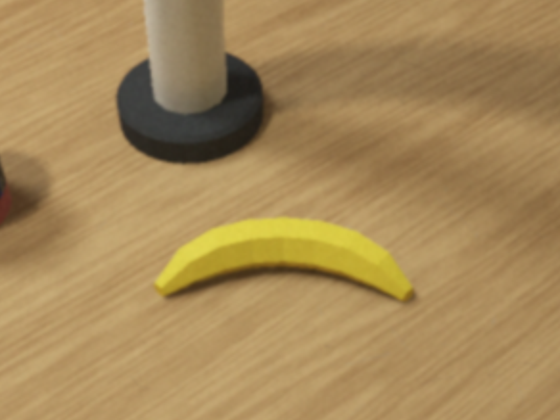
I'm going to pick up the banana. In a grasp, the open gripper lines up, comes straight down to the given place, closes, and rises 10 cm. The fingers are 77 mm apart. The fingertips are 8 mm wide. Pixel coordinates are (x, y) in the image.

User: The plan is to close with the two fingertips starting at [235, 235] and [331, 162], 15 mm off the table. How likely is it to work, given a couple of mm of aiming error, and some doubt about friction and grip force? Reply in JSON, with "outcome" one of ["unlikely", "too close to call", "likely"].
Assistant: {"outcome": "unlikely"}
